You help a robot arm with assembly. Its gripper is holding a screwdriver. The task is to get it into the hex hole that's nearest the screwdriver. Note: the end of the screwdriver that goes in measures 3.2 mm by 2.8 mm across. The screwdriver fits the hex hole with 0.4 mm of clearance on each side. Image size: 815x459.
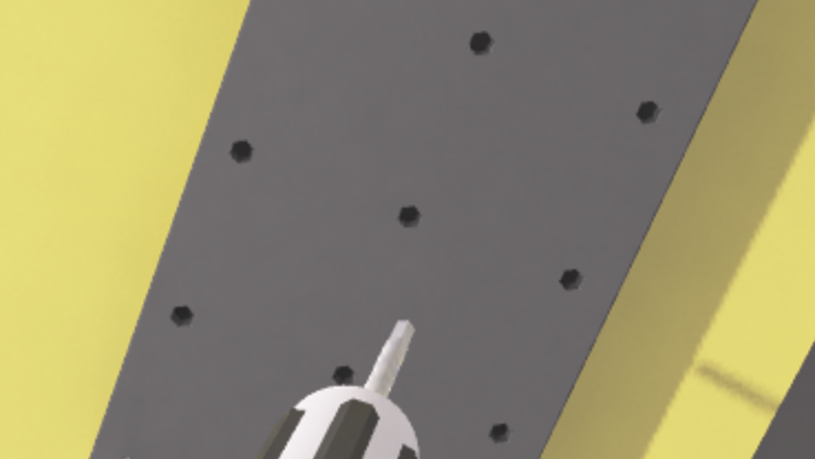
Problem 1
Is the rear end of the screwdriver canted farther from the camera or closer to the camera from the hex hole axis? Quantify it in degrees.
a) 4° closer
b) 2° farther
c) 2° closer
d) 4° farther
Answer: a

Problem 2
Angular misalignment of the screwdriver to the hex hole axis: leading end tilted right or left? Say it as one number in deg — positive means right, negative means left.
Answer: +8

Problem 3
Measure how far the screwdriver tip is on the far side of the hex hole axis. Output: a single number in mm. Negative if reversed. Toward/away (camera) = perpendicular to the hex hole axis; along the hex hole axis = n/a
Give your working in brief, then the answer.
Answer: Leading end at (404, 329), hex hole at (409, 217)
Gap along the axis ≈ 41.9 mm
Pushed straight in, it lands at (397, 251)
Its miss has a component of 32.8 px farther from the camera
Scale that way ≈ 5.73 px/mm
Offset = 32.8 / 5.73 = 5.7 mm
=> +5.7

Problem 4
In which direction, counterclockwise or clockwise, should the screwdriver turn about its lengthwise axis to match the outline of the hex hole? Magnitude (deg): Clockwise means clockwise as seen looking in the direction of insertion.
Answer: Hard to tell from this view: probably between 6° clockwise and 22° counterclockwise. A closer look or another angle would help.
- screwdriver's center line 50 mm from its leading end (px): (355, 437)
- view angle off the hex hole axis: 15°
